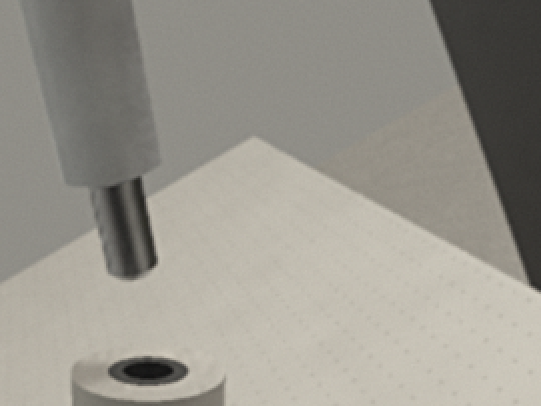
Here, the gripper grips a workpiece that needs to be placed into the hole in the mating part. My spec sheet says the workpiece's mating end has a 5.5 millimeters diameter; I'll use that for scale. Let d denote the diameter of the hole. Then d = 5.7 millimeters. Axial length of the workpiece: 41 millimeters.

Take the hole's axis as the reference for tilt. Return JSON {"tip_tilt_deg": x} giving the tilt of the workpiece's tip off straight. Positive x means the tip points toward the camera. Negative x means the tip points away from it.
{"tip_tilt_deg": -6}
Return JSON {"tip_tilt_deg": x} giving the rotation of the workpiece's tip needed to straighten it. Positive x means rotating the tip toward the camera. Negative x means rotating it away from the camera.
{"tip_tilt_deg": 6}
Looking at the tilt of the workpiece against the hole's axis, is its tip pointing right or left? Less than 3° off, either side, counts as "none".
right
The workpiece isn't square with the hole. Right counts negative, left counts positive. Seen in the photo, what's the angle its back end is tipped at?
11°
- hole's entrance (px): (148, 370)
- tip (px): (134, 273)
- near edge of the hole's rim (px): (148, 380)
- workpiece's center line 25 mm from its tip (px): (78, 16)
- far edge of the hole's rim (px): (147, 361)
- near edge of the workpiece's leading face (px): (134, 280)
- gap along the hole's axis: 10.9 mm
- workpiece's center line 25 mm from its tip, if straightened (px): (131, 9)
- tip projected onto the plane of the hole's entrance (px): (135, 371)
